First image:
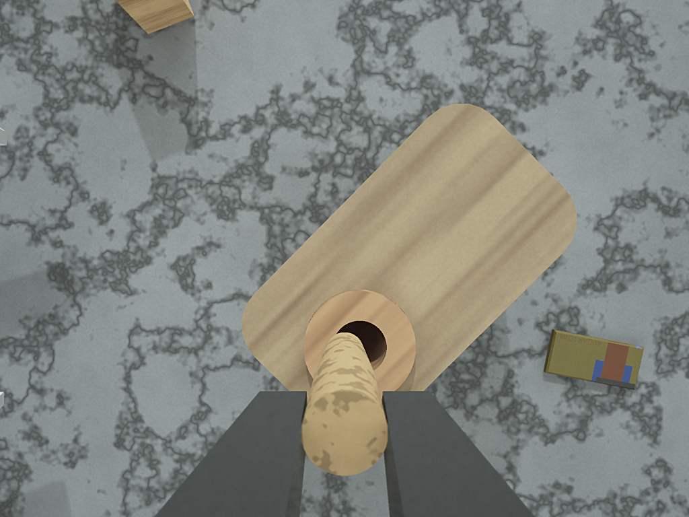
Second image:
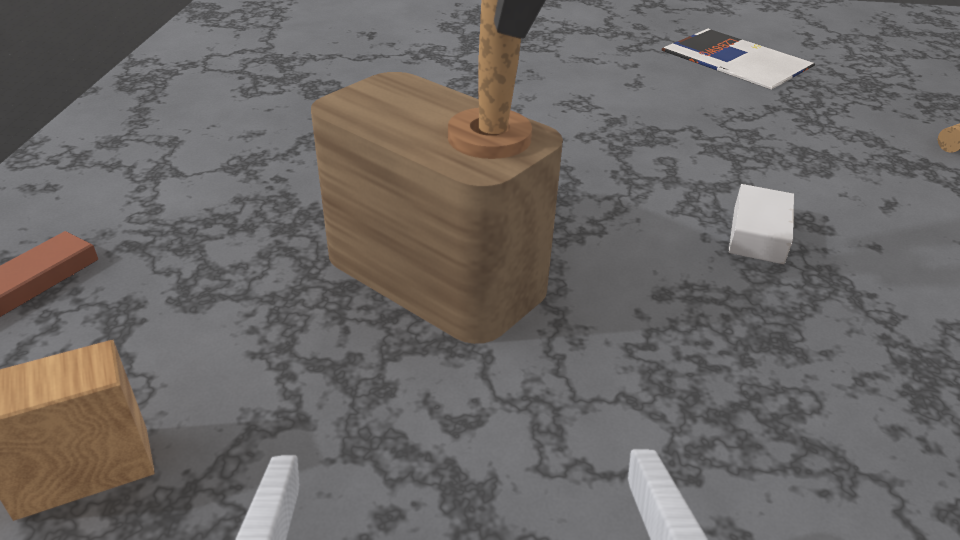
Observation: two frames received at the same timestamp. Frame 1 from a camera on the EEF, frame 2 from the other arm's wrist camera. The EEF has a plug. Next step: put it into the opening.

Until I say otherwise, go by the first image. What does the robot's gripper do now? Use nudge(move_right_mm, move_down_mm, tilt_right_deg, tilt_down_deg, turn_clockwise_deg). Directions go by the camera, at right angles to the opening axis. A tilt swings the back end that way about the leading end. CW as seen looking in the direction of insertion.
nudge(3.4, -0.5, 0, -2, 0)
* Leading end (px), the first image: (344, 351)
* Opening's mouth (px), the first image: (359, 347)
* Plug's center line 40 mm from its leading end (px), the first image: (344, 428)
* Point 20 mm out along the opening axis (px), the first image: (362, 372)
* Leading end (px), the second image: (493, 127)
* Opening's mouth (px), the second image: (489, 125)
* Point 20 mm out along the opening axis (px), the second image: (492, 61)
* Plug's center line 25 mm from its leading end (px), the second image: (499, 44)
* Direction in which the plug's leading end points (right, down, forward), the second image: [-0.06, 0.79, 0.61]
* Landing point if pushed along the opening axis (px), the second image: (492, 131)
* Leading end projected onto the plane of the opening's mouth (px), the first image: (344, 349)
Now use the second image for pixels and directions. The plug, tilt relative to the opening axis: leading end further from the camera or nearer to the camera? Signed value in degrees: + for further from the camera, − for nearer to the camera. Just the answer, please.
-0.5
